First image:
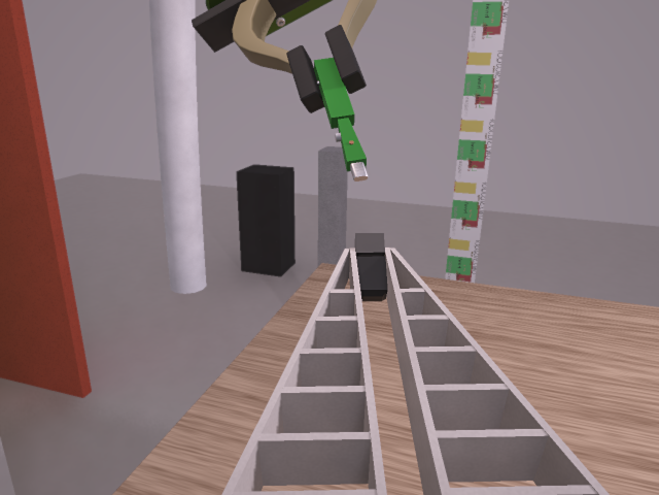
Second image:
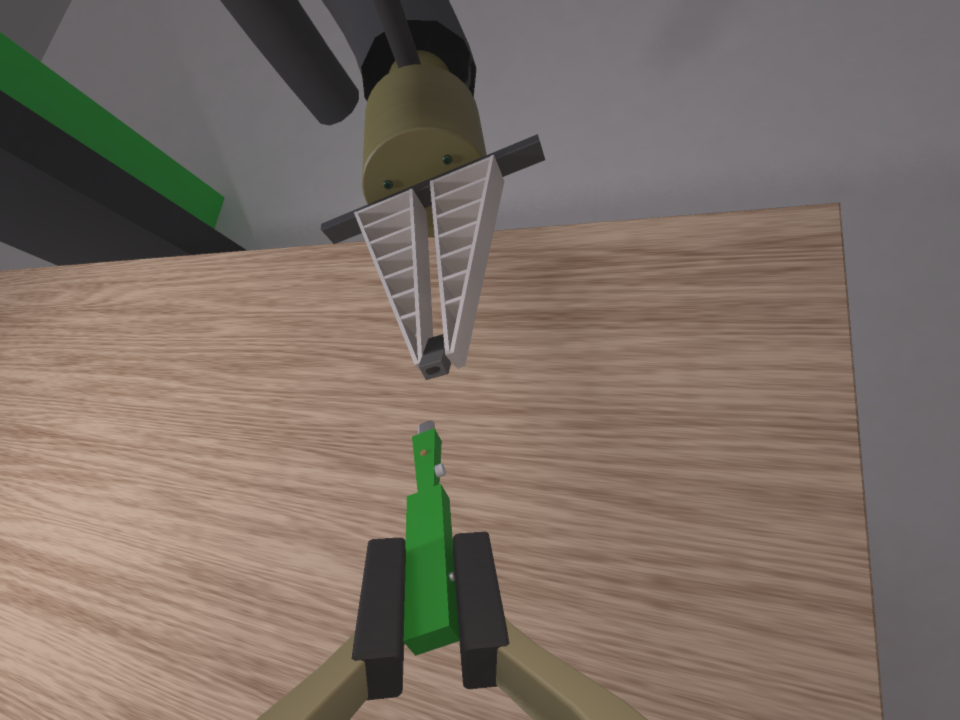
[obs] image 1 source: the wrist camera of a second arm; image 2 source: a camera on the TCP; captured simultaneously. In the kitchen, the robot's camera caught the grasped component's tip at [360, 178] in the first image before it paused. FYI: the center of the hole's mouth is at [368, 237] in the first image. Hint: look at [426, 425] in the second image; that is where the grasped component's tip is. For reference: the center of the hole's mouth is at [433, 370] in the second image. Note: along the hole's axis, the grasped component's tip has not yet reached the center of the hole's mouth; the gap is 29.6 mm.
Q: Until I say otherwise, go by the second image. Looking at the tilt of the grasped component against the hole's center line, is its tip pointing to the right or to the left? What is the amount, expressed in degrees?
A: left, 10 deg
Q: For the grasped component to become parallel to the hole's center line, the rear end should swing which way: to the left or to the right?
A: left
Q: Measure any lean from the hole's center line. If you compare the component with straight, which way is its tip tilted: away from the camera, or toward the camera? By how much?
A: Away from the camera, 6 degrees
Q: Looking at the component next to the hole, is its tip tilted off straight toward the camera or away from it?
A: Its tip is tilted off away from the camera.
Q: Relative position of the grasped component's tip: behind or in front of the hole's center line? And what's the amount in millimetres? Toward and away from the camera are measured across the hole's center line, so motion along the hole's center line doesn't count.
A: behind, 1.6 mm
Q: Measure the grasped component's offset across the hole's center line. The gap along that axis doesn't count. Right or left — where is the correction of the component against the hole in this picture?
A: Left
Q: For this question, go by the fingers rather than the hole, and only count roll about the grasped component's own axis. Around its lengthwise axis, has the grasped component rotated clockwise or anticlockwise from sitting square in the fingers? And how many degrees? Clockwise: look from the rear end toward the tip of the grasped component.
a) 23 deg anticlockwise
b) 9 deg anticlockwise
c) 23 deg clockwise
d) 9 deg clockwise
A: a
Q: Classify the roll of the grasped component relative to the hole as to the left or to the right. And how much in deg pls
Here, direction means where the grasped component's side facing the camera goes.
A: 0 deg
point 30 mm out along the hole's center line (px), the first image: [365, 172]
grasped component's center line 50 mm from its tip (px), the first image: [334, 95]
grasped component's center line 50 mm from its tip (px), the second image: [429, 549]
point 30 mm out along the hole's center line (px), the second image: [418, 420]
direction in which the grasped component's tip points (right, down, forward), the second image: [-0.11, -0.49, 0.86]
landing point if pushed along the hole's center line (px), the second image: [440, 376]
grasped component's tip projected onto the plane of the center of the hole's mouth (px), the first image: [363, 242]
